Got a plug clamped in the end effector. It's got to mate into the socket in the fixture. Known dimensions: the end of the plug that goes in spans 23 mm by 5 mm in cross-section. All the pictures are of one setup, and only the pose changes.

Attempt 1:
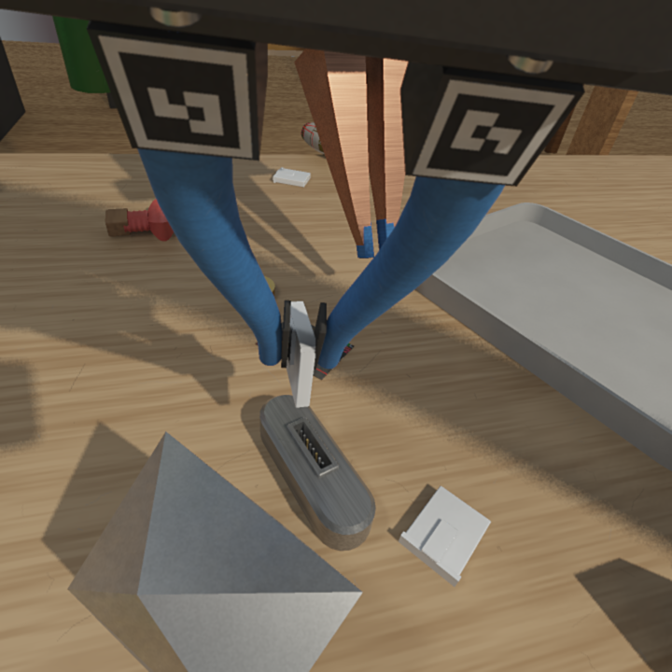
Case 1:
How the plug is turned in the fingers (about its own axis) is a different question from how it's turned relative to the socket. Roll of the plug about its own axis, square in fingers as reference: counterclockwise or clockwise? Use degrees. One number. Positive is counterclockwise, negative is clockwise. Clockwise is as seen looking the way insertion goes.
12
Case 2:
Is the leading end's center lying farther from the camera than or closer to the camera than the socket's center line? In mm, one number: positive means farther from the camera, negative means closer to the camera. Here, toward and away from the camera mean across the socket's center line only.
6.6
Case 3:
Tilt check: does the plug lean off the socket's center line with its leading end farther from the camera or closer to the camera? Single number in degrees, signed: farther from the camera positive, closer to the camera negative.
-2
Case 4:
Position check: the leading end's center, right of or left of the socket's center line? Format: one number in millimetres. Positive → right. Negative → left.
-7.5
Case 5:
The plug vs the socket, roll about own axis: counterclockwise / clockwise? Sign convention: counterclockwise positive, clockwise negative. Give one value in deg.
-18
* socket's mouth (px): (312,444)
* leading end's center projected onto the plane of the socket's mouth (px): (294,430)

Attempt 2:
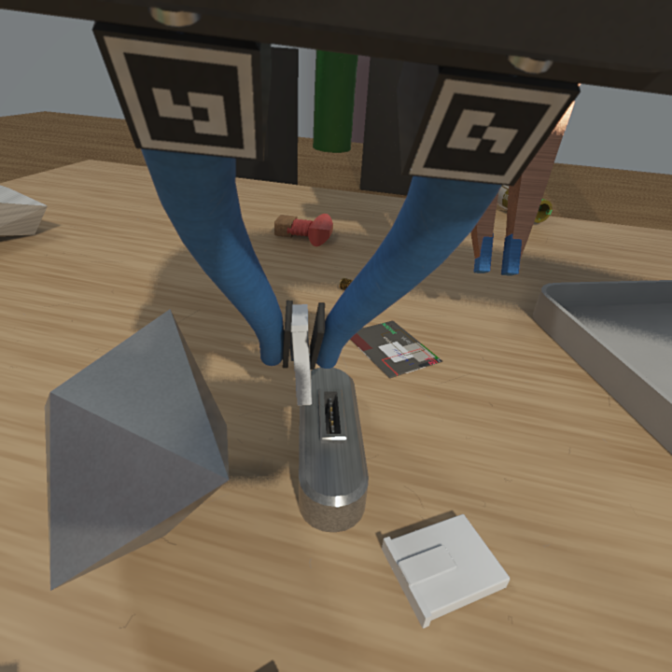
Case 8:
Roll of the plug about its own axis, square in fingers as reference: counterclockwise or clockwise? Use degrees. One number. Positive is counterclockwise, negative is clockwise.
-1
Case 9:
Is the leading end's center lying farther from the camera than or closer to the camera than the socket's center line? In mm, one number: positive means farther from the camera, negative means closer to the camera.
2.0
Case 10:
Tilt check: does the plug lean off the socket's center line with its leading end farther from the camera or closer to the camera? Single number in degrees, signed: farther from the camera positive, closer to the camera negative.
-13
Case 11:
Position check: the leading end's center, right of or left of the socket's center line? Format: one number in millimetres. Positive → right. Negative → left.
-10.4
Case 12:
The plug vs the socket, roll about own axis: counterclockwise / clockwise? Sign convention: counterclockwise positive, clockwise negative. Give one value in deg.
0
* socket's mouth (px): (331,411)
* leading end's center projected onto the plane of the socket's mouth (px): (304,406)

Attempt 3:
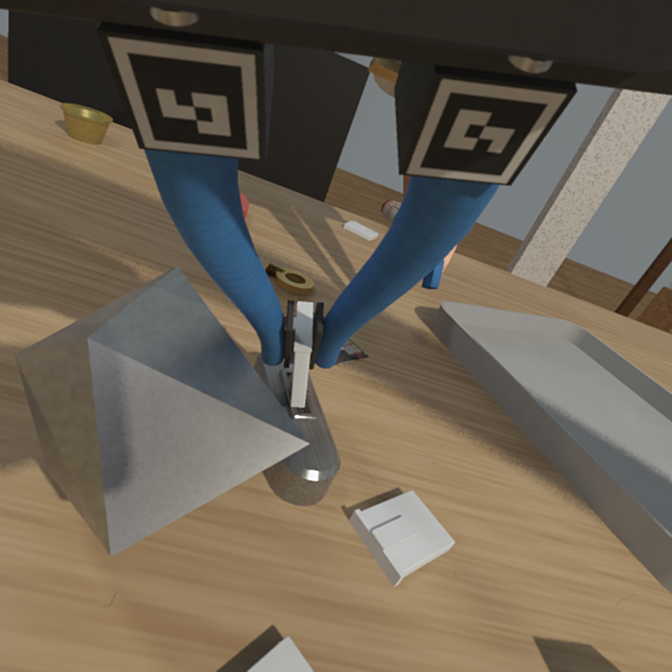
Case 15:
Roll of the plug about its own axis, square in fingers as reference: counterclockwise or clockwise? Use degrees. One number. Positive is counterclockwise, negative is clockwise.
-2
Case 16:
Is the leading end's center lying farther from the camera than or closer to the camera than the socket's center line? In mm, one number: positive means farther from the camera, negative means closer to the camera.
-2.2
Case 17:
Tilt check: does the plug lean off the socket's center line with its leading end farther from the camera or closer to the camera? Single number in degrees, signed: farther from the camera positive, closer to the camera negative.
11
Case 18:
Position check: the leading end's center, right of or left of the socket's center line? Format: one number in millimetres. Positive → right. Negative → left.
-0.9
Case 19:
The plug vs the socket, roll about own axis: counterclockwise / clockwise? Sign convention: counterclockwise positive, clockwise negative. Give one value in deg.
-14
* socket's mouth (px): (298,391)
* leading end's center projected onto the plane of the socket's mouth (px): (294,394)
